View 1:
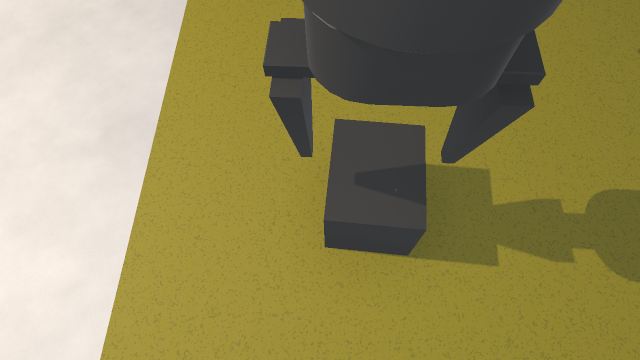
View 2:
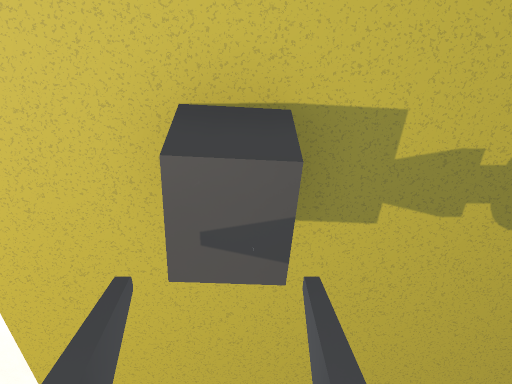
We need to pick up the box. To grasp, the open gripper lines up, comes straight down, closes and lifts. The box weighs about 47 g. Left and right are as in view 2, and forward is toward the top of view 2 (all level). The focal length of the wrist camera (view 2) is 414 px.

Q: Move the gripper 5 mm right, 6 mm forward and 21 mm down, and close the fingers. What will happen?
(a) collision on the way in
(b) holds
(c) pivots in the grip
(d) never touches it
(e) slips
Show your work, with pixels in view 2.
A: Open fingertips: (153, 235) and (309, 235)
Their height above the table: 58 mm
Way in: clear.
Between the pads: nothing. They close 6 mm short of it.
Answer: d
